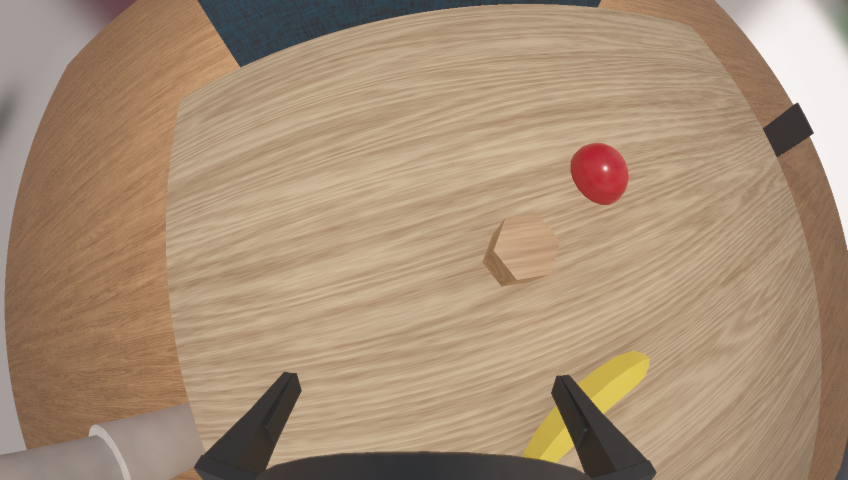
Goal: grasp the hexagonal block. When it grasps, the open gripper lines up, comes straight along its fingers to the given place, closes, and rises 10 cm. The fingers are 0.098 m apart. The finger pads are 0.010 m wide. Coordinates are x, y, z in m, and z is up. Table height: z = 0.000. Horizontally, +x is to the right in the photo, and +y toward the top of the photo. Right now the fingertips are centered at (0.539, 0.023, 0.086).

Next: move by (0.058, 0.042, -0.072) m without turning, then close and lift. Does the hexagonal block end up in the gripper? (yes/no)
no
